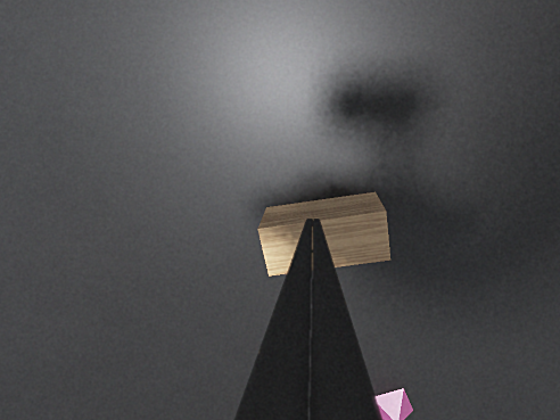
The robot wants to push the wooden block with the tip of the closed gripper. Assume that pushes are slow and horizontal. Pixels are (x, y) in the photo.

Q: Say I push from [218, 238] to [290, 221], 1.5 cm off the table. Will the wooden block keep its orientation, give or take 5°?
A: No.
